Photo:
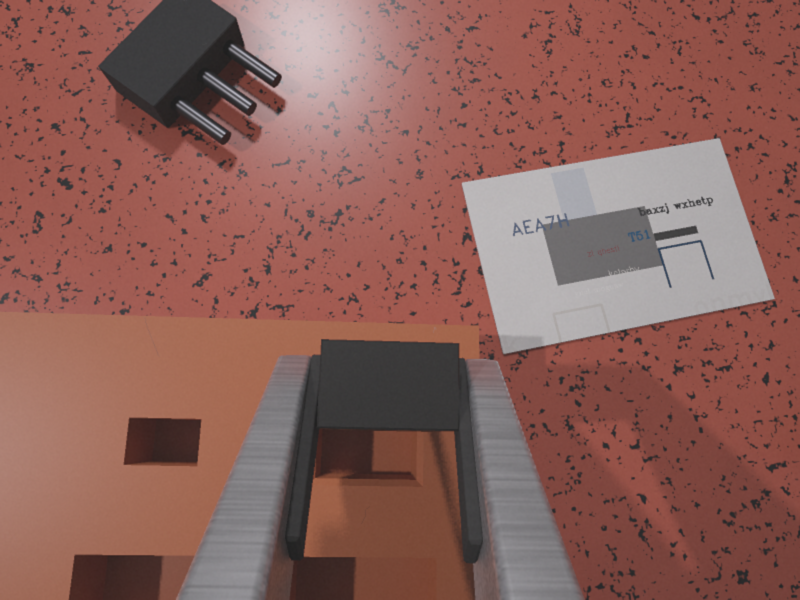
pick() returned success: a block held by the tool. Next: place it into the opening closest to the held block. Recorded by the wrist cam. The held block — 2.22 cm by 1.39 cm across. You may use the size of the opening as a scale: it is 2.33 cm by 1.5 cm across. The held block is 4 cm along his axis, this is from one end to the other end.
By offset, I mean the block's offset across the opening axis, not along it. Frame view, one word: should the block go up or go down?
down
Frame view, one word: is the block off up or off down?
up
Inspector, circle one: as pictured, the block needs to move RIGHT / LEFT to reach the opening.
Left
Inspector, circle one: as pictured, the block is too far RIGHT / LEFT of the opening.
Right
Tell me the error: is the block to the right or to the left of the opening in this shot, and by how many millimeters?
To the right, 3.3 millimeters
